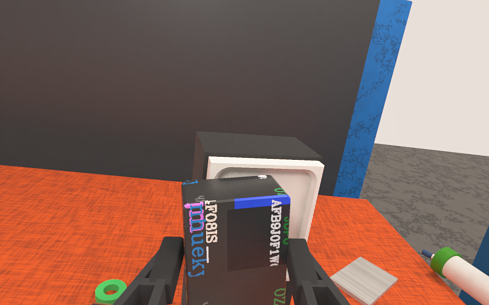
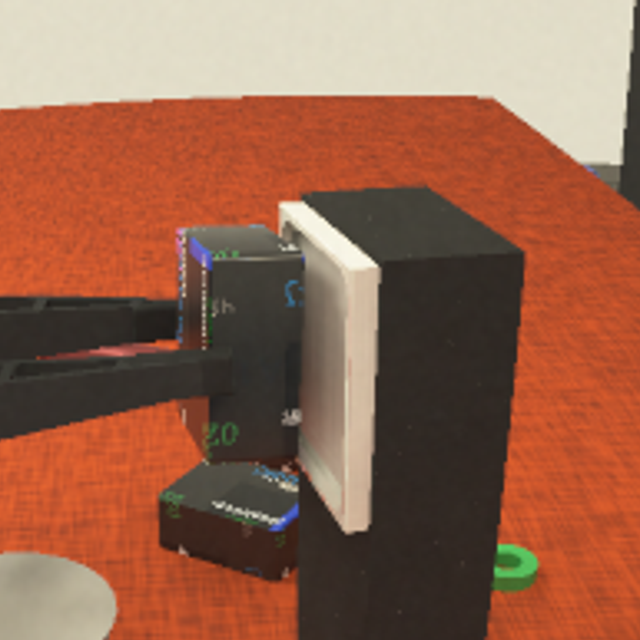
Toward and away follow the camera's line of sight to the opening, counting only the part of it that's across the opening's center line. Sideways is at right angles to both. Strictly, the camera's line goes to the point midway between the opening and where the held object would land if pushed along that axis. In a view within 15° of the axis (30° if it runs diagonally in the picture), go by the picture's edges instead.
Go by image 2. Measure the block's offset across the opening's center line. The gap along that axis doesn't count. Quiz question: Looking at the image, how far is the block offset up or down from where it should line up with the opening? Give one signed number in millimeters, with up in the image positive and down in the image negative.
+7.4 mm
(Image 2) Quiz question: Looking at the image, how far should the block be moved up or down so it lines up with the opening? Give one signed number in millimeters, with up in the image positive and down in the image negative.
-7.4 mm
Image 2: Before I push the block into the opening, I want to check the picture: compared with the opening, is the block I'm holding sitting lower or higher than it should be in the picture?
higher
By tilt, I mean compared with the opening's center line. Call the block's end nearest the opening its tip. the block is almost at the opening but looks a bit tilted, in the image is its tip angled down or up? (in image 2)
its tip is angled down.
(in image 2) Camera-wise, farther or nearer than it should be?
Farther
